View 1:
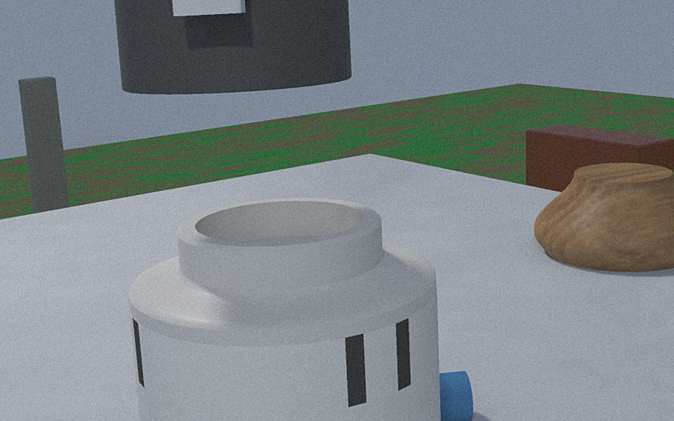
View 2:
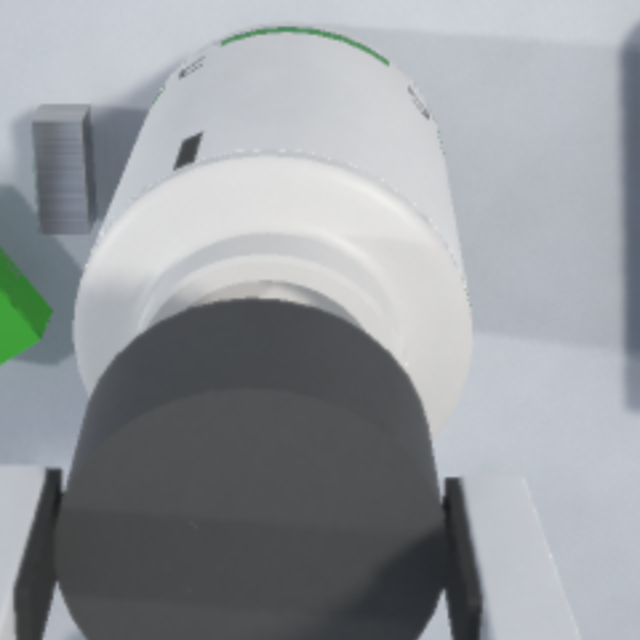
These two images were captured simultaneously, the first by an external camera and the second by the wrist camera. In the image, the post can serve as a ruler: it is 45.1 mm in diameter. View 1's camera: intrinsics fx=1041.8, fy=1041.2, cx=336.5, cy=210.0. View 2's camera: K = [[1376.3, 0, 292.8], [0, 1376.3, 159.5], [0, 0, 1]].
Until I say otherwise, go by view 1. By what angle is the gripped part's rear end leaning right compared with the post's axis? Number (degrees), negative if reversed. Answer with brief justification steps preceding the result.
Leading end at (238, 83)
10 mm back along its center line: (234, 35)
If it were straight, that would be at (234, 35)
The difference has a component of 0.1 px right
At about 4.74 px/mm, that's 0.1 / 4.74 = 0.0 mm
Its rear end leans asin(0.0 / 10) = 0° that way
So: 0

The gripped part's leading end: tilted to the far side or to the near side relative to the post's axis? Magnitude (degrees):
near side, 2°
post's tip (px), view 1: (279, 220)
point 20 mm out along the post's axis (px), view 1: (273, 130)
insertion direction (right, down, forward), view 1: [0.05, 0.97, 0.23]
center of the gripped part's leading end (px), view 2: (255, 452)
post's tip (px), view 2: (267, 382)
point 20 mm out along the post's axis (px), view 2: (260, 452)
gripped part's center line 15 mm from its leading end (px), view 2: (252, 518)
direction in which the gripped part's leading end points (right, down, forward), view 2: [0.00, -0.37, 0.93]
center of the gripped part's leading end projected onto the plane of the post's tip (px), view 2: (267, 345)
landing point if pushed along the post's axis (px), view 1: (247, 221)
